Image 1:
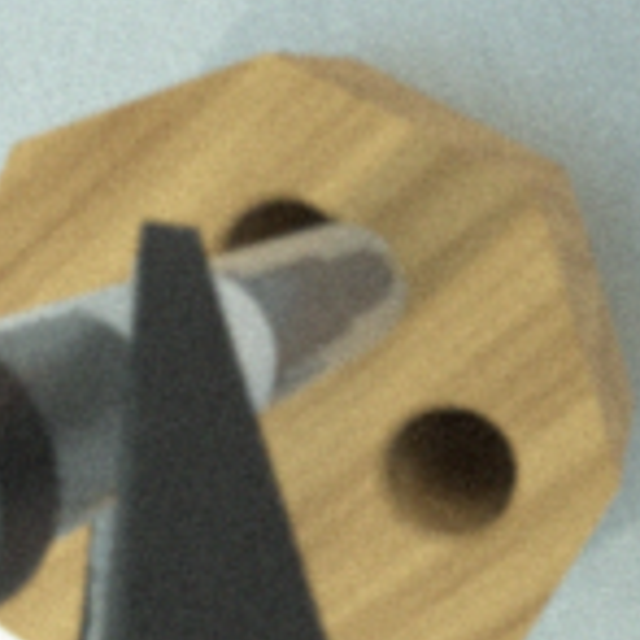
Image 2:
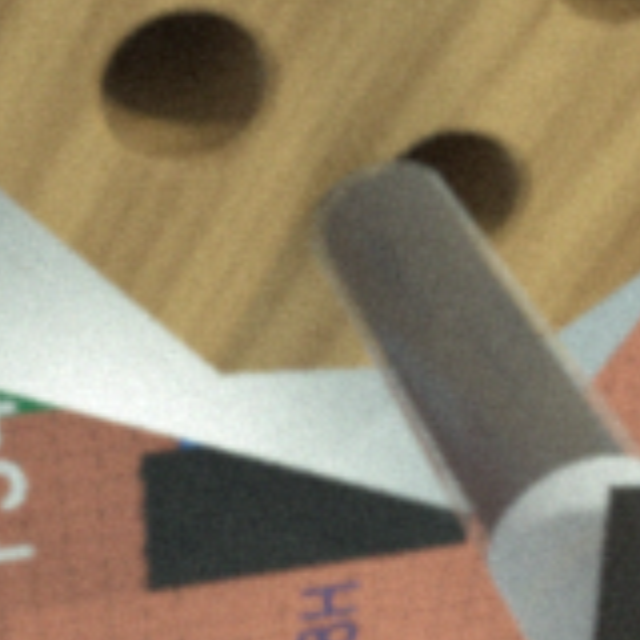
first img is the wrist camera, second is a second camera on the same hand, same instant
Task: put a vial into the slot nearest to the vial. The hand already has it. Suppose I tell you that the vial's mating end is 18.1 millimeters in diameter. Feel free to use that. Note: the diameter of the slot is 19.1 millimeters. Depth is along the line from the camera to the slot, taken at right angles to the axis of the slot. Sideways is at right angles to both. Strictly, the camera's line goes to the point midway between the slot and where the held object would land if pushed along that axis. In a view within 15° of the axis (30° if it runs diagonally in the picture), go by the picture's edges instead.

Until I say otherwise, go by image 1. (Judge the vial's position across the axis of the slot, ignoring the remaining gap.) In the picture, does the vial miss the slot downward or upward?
It misses downward in the picture.
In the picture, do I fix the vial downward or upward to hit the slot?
Fix it upward in the picture.
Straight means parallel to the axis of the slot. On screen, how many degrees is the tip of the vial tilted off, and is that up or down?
2°, down
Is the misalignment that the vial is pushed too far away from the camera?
No
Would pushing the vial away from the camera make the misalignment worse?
No
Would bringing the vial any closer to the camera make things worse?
Yes
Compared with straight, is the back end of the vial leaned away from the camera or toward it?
Away from the camera
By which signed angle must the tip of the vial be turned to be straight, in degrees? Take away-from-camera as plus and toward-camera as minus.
+2°
